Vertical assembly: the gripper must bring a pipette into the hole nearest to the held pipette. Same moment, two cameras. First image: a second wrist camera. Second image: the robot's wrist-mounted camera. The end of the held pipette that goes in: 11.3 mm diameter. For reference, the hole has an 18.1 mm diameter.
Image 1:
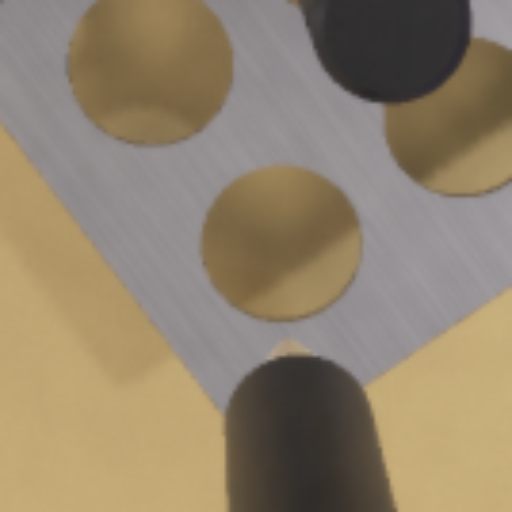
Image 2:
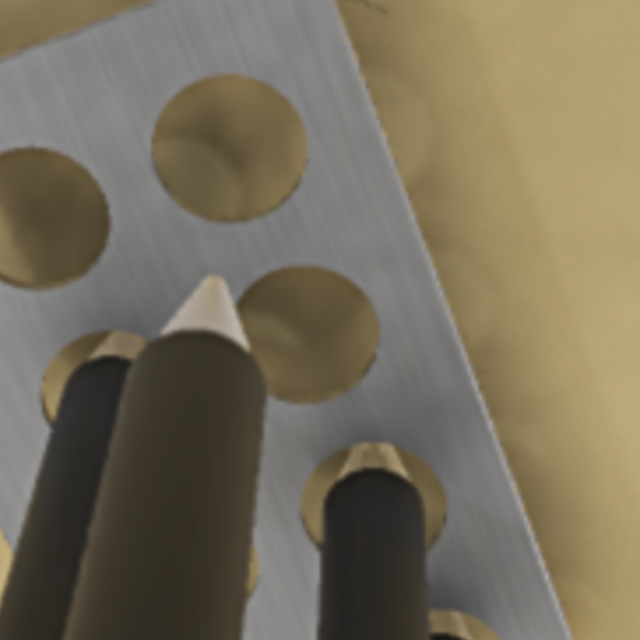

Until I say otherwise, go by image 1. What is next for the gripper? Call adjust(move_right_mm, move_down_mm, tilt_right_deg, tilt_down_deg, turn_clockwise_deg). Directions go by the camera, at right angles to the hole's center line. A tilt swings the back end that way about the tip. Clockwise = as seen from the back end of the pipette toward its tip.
adjust(0.8, -0.6, 0, 0, 0)
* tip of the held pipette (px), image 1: (288, 350)
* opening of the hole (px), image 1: (281, 244)
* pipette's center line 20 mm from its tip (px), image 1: (296, 409)
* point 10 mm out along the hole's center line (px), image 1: (285, 264)
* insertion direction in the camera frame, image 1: [-0.06, -0.27, 0.96]
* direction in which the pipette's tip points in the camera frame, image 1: [-0.06, -0.26, 0.96]
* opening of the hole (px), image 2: (229, 150)
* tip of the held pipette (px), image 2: (214, 286)
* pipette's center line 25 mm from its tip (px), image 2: (195, 393)
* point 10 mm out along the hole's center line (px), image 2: (224, 178)
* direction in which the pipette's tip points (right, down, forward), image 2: [0.10, -0.44, 0.89]
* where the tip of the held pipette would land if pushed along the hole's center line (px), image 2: (237, 146)
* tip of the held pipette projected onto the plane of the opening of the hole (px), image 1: (274, 250)
